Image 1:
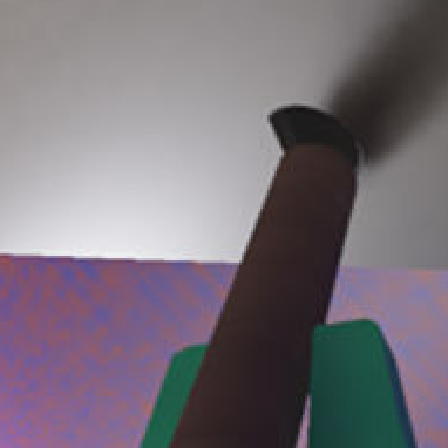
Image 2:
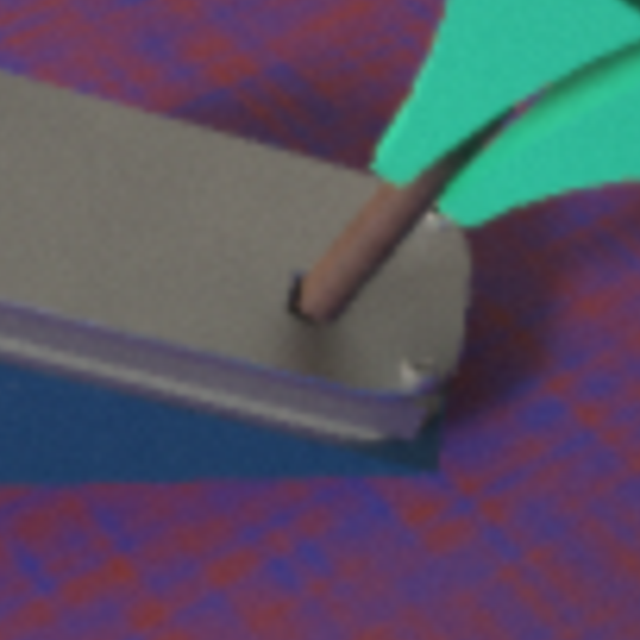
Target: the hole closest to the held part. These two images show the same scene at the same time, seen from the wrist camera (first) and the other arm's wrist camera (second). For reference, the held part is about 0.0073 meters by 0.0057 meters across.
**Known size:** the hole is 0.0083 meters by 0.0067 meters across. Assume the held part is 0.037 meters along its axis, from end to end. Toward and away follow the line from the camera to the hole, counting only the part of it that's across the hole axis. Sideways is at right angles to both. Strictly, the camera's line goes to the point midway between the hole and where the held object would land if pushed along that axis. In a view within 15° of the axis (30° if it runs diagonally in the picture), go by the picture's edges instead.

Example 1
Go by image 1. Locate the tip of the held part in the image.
(315,181)

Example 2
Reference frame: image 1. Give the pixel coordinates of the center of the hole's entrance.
(311,147)

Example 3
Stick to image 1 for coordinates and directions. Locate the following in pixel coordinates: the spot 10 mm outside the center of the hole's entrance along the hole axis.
(262,228)

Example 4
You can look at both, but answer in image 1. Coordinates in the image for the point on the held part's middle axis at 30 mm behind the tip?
(244,408)

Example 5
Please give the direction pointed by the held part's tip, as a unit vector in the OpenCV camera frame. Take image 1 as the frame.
[0.16, -0.46, 0.87]

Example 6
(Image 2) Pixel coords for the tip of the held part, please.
(312,303)

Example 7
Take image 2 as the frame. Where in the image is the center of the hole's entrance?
(312,298)

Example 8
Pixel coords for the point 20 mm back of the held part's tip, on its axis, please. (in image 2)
(406,191)

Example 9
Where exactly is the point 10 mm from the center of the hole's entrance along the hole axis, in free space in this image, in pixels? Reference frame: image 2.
(333,242)

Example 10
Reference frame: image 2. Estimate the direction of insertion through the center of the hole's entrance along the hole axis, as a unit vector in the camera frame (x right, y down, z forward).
[-0.38, 0.74, 0.56]

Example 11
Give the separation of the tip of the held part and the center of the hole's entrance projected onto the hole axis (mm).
1.4 mm

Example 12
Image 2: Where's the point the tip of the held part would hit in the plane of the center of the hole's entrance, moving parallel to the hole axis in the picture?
(309,311)

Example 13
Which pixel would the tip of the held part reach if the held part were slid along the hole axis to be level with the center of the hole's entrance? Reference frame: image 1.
(321,170)

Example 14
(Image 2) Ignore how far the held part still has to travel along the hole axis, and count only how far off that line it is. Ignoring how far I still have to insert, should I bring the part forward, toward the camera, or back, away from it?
I should bring it back.

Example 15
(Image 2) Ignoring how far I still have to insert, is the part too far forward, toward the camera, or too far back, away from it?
It's too far forward.

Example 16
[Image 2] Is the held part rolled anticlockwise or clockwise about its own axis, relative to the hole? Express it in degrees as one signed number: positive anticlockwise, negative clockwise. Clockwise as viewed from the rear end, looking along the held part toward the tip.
0

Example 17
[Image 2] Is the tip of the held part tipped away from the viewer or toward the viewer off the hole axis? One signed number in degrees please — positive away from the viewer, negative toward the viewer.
-14

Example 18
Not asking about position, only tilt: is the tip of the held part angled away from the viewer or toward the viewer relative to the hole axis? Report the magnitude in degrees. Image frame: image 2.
Toward, 14 degrees

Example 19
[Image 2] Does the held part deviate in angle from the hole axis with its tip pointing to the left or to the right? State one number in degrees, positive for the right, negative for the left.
-17
